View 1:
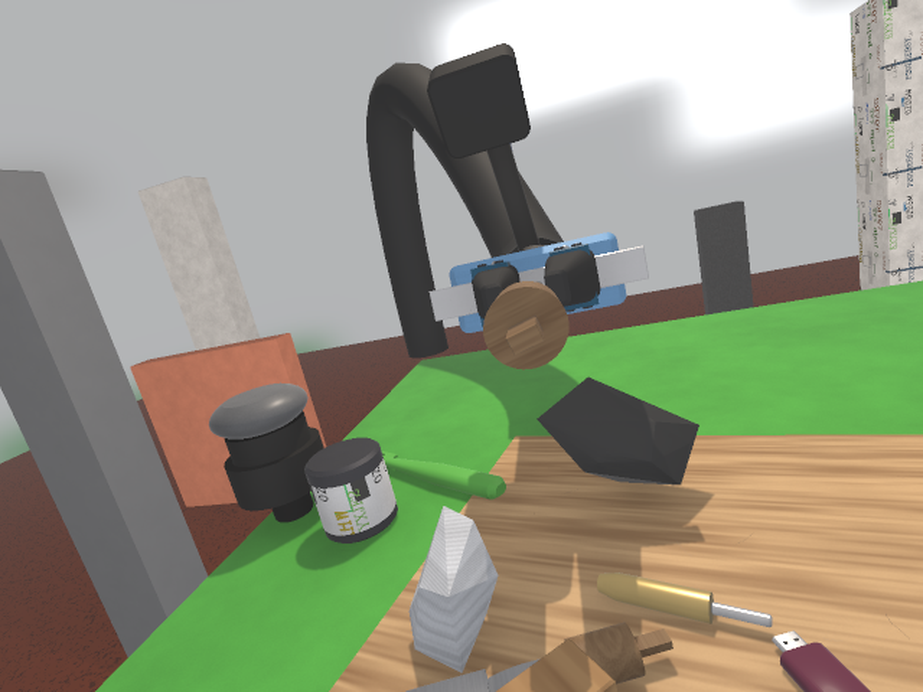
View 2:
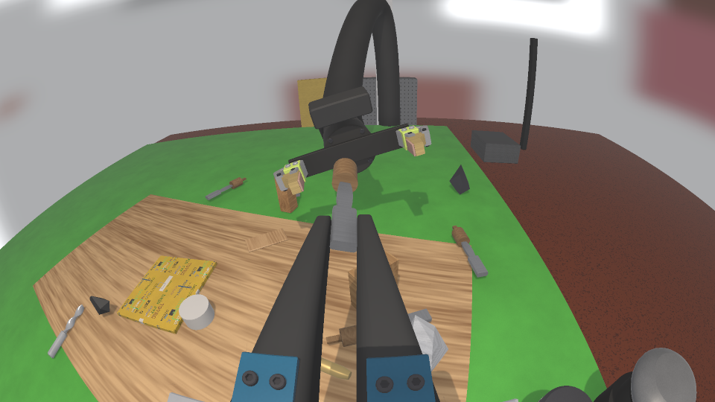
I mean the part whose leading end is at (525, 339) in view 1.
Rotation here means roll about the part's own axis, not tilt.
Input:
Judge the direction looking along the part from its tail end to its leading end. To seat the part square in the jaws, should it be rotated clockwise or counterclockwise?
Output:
counterclockwise
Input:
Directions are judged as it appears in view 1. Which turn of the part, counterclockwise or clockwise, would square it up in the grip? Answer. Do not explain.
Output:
clockwise
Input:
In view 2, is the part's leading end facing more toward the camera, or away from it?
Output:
away
